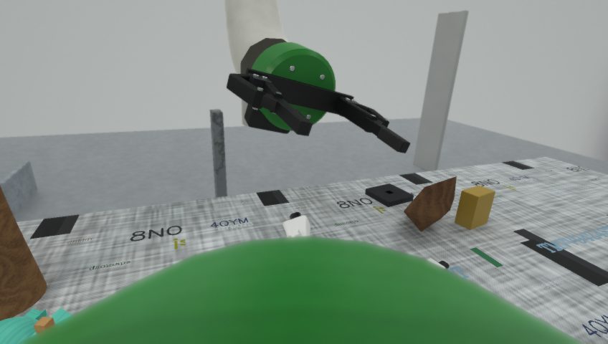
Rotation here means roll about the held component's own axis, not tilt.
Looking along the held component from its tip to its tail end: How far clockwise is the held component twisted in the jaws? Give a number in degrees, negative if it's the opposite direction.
19

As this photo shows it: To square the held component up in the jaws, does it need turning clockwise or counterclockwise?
Clockwise

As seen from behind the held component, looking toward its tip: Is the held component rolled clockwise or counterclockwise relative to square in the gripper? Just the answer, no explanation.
Counterclockwise

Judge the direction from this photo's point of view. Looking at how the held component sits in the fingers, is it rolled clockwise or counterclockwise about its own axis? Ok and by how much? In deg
Counterclockwise, 19 degrees
